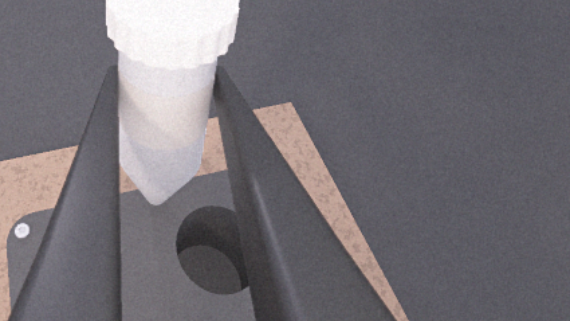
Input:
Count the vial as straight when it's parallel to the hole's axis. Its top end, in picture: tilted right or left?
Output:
left
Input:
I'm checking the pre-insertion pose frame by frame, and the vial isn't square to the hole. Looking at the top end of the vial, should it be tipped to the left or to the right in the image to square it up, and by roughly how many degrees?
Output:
To the right, about 2.7°
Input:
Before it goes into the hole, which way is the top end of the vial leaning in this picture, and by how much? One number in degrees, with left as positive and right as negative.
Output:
2.7°
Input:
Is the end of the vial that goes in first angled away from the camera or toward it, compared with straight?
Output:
toward
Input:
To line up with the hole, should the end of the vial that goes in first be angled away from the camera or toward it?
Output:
away
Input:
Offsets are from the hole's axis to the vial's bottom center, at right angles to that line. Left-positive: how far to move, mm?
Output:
-22.7 mm
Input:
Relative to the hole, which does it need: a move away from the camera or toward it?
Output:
toward
